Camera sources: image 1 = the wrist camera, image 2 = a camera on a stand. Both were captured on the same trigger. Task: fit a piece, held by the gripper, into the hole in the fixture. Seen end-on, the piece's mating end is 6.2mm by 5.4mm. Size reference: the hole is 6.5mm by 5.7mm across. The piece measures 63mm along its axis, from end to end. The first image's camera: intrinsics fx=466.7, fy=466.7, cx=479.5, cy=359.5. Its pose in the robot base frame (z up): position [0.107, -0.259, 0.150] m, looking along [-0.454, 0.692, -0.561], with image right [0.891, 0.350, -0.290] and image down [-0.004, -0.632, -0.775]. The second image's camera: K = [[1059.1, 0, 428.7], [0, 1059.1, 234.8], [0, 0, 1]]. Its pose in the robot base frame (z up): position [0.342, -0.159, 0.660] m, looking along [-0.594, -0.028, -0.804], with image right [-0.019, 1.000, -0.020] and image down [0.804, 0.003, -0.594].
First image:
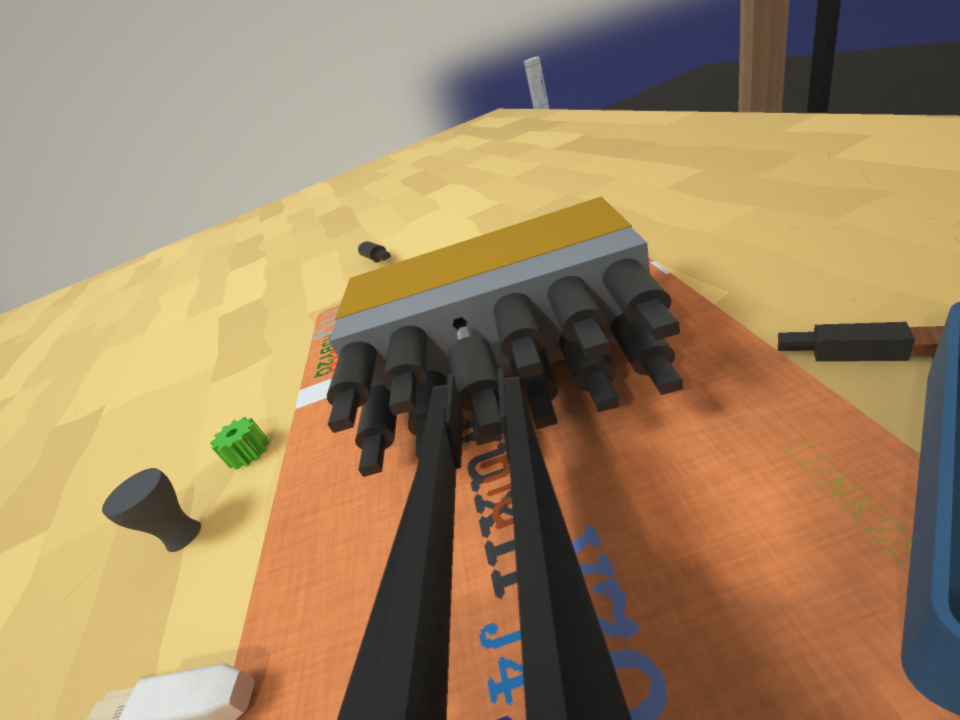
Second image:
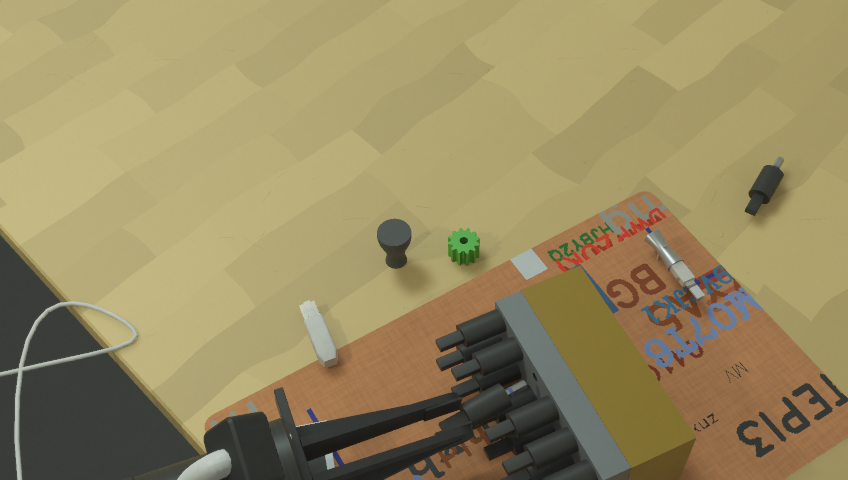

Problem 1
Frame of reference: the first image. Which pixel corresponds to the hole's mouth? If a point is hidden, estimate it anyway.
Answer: (459, 323)
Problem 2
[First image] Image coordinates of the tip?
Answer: (464, 332)
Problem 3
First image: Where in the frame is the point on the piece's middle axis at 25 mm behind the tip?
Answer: (473, 364)
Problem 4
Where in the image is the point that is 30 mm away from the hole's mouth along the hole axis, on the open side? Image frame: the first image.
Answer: (463, 362)
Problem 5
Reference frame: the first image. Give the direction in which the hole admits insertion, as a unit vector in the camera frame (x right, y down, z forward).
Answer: [-0.08, -0.57, 0.82]
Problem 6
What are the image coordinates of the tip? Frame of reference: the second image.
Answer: (525, 383)
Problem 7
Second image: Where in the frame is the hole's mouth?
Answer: (534, 377)
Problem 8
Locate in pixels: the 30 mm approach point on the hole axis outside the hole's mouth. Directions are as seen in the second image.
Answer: (493, 395)
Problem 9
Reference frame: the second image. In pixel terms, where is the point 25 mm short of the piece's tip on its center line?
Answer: (492, 401)
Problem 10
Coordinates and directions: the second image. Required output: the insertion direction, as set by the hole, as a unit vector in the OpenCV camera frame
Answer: [0.91, -0.35, 0.24]
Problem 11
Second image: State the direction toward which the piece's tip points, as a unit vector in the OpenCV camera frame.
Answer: [0.86, -0.42, 0.28]
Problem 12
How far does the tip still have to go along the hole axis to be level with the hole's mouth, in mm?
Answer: 8 mm
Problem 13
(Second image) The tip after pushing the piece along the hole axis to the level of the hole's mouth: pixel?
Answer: (536, 379)
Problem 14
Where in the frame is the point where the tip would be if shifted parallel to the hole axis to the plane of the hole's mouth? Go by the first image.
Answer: (463, 322)
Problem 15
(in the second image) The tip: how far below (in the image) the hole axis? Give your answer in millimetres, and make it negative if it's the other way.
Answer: 1
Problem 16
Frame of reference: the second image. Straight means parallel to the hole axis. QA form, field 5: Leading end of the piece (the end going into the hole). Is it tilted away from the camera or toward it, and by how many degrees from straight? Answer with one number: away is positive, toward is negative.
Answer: 2°
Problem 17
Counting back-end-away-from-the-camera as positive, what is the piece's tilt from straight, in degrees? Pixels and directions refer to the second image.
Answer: -2 degrees
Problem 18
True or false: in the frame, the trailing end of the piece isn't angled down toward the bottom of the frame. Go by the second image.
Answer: False
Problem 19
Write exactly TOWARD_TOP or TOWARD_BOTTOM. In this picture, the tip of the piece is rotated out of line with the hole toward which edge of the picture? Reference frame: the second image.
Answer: TOWARD_TOP
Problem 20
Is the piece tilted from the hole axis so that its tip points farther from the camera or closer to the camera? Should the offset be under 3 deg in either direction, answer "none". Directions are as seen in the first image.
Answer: none
